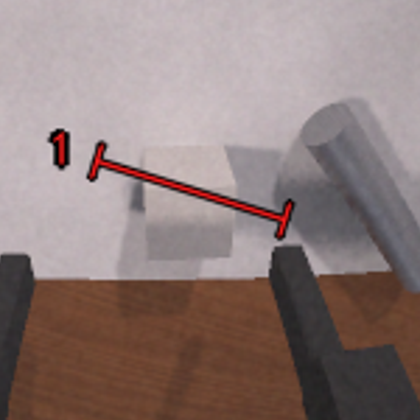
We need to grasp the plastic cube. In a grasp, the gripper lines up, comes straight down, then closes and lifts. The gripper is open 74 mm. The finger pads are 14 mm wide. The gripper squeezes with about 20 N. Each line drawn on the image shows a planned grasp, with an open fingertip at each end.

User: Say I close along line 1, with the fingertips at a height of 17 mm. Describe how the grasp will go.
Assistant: It's held firmly, and lifts cleanly.
